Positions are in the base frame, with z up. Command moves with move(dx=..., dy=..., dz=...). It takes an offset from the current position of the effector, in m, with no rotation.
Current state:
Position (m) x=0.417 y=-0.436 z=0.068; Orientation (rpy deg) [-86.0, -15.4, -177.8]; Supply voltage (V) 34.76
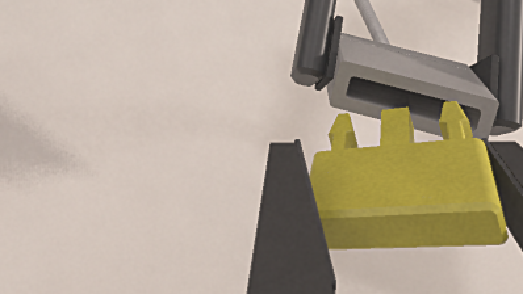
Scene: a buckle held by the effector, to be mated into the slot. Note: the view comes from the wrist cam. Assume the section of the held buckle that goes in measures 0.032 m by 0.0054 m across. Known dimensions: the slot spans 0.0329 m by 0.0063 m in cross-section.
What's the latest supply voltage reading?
34.76 V
